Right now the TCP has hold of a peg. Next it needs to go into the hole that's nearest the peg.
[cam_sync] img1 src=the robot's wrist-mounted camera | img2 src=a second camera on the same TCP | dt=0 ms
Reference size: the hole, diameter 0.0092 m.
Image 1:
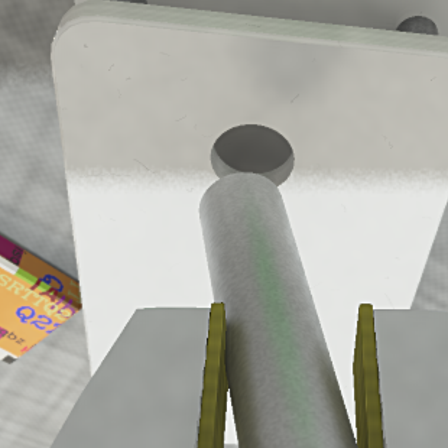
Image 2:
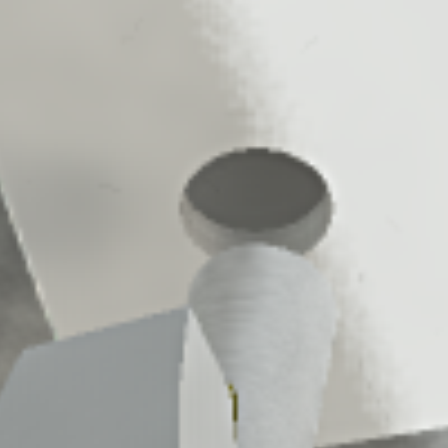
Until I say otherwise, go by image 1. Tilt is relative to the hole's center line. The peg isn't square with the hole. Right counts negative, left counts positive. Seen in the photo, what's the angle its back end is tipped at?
-10.3°
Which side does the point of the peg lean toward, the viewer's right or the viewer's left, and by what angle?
The viewer's left, 10.3°
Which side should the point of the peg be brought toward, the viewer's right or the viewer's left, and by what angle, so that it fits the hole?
The viewer's right, 10.3°
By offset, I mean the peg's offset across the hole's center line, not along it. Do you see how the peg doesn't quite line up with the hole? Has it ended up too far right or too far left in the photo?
It's ended up too far left.
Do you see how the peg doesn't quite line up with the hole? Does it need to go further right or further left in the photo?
It needs to go further right.
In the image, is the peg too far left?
Yes
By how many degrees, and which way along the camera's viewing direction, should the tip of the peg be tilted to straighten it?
6.0° toward the camera
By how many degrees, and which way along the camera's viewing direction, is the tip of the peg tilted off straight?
6.0° away from the camera
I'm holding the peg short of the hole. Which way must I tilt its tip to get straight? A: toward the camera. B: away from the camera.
A
